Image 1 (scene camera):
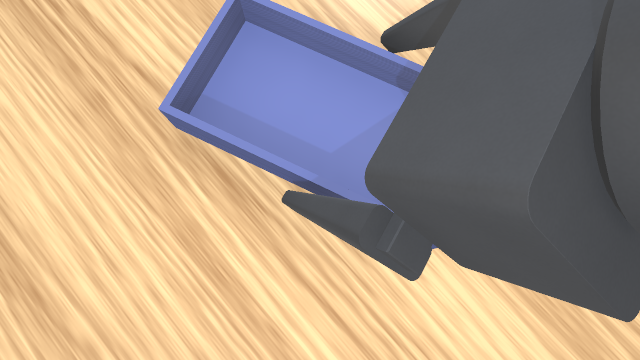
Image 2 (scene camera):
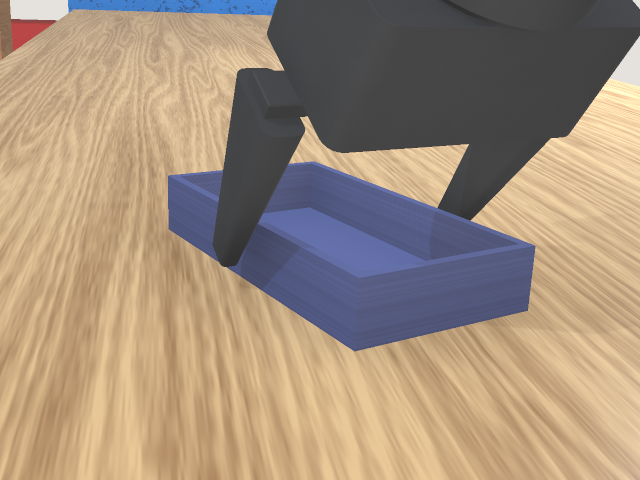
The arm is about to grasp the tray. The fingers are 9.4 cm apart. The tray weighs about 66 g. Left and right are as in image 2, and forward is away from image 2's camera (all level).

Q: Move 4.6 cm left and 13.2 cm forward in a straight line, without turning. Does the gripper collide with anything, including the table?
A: Yes
